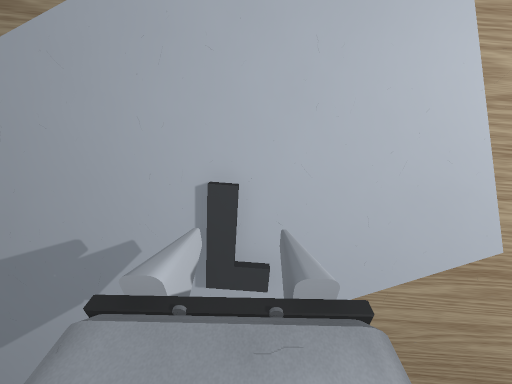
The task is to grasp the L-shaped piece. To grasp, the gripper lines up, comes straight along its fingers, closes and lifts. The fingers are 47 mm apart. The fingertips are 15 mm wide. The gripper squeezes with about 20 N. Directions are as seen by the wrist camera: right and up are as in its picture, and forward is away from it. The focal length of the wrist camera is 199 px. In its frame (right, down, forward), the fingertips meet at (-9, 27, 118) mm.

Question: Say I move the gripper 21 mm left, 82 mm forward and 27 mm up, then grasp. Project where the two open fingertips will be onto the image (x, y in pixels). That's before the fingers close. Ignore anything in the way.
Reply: (202, 191) and (249, 192)

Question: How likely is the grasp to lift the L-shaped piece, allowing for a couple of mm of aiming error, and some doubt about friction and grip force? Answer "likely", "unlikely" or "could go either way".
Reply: likely

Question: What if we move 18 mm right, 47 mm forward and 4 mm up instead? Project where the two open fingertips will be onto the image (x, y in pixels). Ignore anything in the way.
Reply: (238, 219) and (295, 219)

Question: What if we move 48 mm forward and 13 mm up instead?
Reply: (216, 208) and (273, 209)
